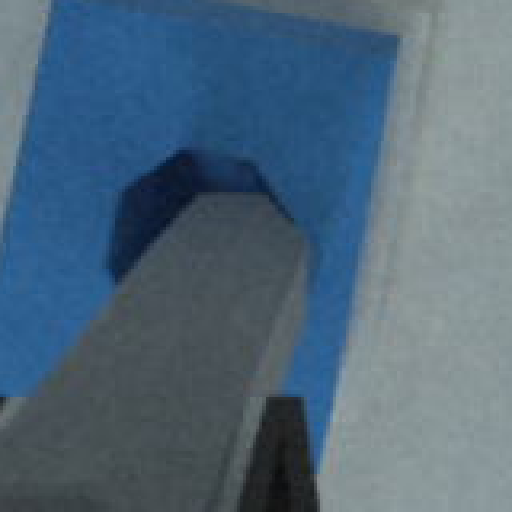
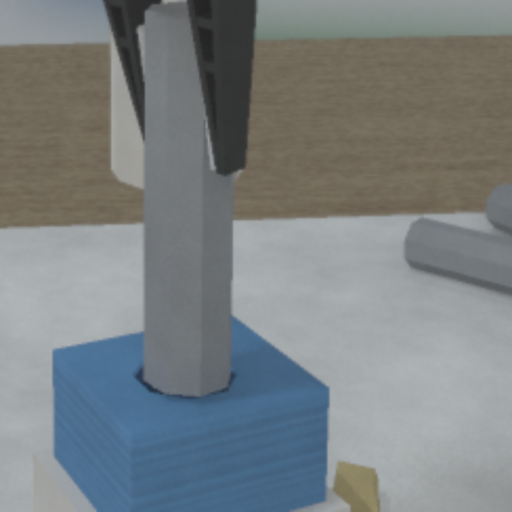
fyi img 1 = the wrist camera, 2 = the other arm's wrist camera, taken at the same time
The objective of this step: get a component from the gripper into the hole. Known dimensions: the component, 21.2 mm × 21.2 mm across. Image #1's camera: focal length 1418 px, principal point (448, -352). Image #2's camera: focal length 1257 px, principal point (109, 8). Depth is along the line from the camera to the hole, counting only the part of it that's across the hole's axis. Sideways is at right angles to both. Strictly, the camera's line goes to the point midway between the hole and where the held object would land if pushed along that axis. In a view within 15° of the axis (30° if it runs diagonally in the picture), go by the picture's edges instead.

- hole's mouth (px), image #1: (198, 246)
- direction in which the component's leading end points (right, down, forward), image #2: [0.00, 0.99, 0.17]
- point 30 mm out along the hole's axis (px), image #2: (186, 263)

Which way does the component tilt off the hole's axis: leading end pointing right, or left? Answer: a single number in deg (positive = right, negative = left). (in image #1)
0

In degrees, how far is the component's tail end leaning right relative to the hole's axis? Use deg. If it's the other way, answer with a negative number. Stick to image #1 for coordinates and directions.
0
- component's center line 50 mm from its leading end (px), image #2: (189, 188)
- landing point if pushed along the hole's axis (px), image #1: (233, 270)
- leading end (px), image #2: (187, 377)
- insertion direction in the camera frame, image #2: [0.00, 0.98, 0.17]
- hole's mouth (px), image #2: (185, 373)
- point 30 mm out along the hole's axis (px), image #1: (153, 312)
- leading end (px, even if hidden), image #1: (231, 274)

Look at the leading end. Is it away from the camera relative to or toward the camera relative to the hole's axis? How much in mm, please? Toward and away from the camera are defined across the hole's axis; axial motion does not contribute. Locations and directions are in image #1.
away, 0.1 mm
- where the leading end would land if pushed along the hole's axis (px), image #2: (187, 384)

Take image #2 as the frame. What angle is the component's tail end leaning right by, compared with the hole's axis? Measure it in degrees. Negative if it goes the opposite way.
0
